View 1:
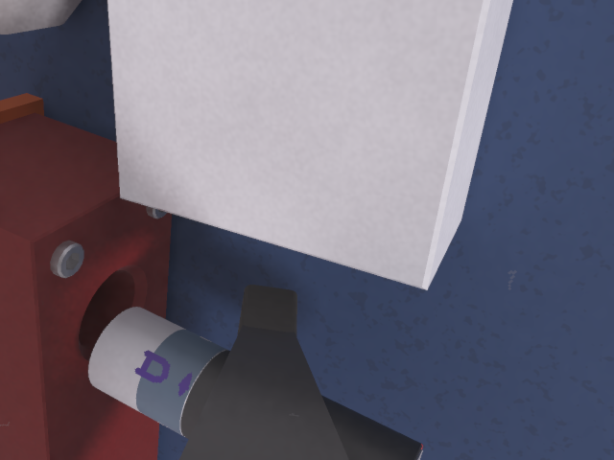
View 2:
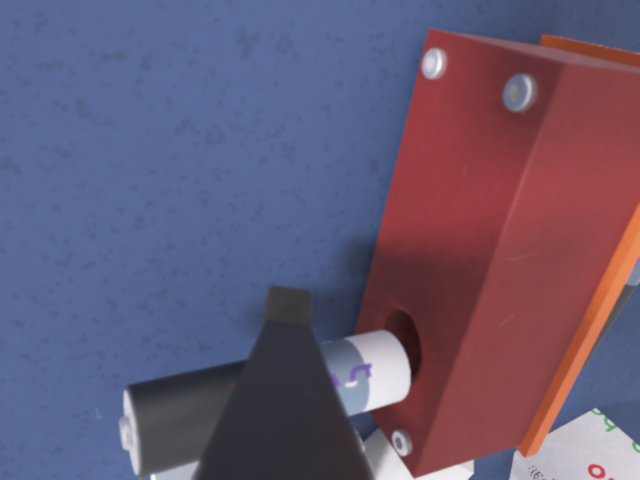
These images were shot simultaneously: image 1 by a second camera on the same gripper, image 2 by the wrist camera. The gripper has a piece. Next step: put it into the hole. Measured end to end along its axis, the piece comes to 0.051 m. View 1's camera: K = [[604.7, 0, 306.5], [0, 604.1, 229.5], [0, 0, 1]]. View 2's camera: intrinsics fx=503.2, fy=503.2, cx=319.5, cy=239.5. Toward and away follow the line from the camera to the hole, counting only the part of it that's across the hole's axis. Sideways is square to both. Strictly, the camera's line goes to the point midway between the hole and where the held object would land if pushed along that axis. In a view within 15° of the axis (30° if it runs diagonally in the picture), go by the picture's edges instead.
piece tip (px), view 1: (118, 346)
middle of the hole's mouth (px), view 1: (115, 313)
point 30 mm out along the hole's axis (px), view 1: (268, 382)
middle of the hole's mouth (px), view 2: (396, 344)
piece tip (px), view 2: (389, 365)
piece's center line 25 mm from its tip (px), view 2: (276, 394)
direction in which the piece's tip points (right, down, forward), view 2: [0.88, -0.09, 0.47]
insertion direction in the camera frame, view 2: [0.90, -0.06, 0.44]
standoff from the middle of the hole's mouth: 5.5 mm
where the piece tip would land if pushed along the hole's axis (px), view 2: (411, 360)
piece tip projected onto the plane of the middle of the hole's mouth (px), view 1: (91, 333)
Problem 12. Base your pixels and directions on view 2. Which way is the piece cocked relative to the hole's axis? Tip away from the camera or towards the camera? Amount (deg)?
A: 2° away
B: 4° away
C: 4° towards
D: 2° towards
A
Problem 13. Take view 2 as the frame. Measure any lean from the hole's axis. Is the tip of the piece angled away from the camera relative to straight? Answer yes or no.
yes
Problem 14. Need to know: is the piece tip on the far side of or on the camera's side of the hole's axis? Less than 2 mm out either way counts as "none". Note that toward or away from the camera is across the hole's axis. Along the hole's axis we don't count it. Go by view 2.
camera's side
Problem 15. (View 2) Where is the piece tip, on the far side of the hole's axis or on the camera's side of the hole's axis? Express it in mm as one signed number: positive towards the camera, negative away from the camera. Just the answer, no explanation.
4.5
